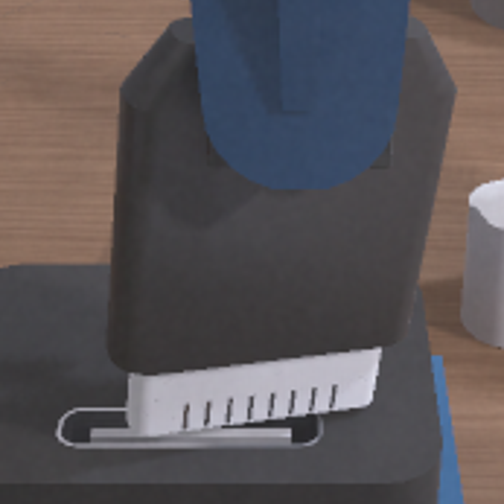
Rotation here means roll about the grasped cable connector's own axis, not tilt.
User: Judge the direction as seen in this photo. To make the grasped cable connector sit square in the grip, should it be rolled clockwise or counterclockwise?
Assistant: Clockwise

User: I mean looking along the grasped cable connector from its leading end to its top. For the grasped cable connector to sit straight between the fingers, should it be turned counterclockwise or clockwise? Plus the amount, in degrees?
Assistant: Counterclockwise, 19°
